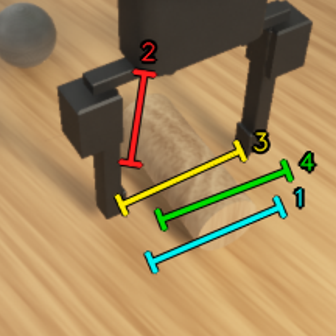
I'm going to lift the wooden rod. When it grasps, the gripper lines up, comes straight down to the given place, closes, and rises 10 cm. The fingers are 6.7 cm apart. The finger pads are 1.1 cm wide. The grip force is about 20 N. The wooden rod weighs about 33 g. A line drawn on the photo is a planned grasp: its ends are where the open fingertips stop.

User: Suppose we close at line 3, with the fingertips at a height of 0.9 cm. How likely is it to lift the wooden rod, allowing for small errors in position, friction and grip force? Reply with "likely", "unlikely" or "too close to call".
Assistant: likely
